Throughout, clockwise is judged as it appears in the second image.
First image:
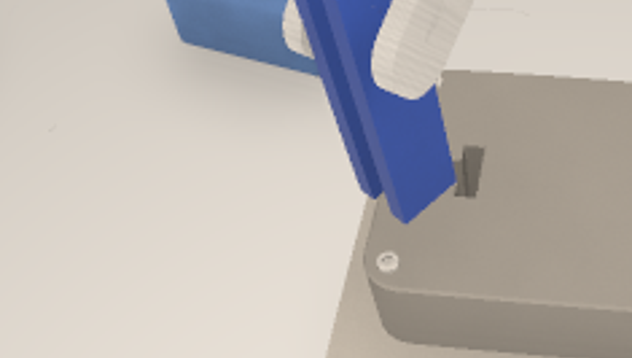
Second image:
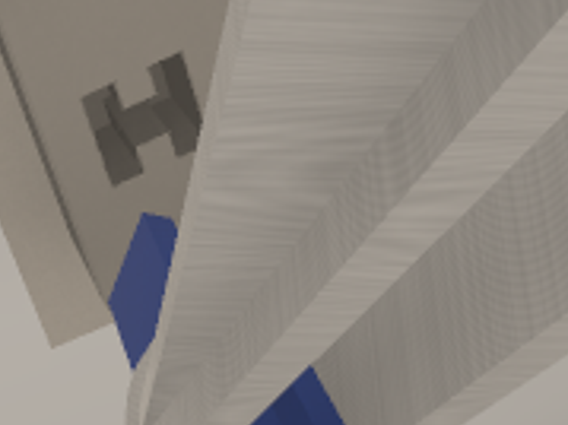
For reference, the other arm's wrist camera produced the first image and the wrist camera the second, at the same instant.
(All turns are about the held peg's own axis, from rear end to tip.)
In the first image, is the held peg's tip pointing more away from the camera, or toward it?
Away

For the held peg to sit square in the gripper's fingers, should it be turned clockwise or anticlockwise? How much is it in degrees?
10° anticlockwise

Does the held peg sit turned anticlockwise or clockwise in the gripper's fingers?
Clockwise
